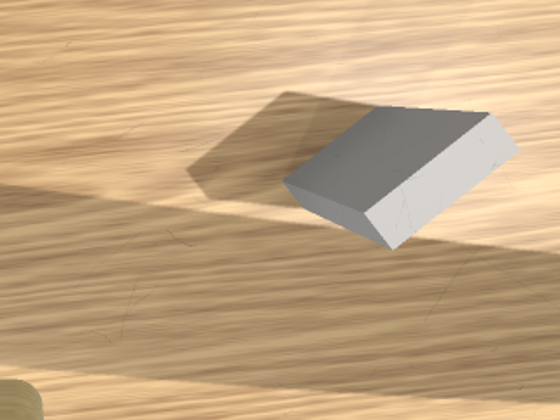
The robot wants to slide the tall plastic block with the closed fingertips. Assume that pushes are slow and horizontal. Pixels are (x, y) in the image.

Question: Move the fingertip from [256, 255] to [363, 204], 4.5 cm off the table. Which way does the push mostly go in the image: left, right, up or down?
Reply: right

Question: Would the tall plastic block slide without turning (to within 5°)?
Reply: No
